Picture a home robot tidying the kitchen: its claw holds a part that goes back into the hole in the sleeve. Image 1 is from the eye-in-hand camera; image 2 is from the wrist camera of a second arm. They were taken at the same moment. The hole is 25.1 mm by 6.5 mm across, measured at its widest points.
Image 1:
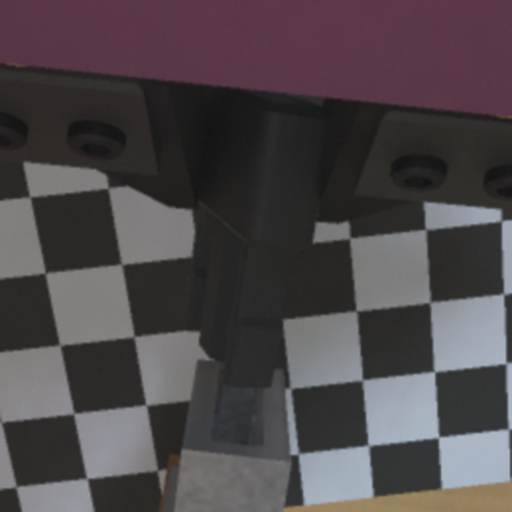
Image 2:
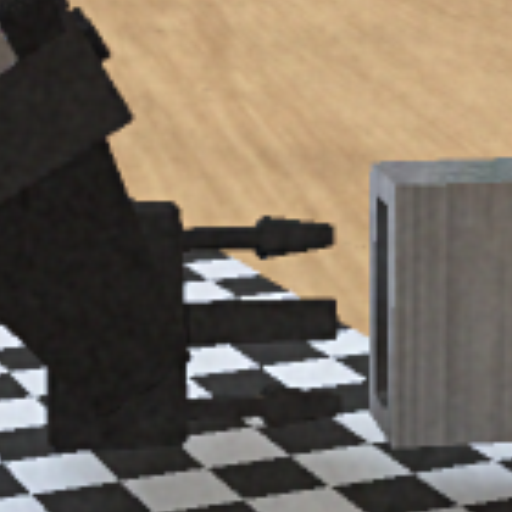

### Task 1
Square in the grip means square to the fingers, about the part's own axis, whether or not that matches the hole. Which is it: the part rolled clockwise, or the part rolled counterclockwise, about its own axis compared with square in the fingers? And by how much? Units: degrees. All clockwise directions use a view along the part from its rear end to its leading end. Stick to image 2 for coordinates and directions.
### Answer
19° counterclockwise
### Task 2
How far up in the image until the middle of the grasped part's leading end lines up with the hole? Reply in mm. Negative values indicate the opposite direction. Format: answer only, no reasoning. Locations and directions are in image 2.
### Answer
1.8
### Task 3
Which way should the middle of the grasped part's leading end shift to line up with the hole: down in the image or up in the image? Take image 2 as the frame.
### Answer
up
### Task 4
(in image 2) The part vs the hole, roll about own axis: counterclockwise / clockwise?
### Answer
counterclockwise
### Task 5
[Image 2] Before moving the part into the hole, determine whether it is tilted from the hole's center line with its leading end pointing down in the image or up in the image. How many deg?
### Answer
1° down
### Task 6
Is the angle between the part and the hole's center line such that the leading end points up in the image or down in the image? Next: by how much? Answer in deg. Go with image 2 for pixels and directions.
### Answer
1° down
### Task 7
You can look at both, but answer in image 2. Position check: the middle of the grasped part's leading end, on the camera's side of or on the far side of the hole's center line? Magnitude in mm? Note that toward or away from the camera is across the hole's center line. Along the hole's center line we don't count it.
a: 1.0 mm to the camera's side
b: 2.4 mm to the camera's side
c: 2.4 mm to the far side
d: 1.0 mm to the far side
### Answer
b
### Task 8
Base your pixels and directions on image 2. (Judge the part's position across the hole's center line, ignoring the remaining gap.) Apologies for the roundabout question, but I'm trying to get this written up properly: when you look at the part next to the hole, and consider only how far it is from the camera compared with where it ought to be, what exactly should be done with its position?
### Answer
Move it farther from the camera
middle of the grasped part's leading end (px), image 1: (224, 354)
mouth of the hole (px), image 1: (239, 404)
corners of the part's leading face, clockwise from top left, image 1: (182, 325), (221, 326), (272, 387), (227, 387)
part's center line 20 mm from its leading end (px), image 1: (245, 204)
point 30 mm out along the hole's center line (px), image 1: (270, 180)
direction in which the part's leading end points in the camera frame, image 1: [-0.16, 0.93, 0.33]
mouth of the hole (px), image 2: (381, 302)
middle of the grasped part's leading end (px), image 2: (333, 319)
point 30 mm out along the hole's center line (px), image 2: (131, 312)
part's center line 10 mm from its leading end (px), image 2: (249, 321)
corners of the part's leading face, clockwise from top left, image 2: (324, 228), (333, 224), (343, 414), (333, 414)
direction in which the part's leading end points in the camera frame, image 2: [0.99, -0.01, 0.10]
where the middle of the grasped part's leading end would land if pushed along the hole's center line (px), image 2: (386, 317)
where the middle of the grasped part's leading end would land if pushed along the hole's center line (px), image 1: (218, 399)
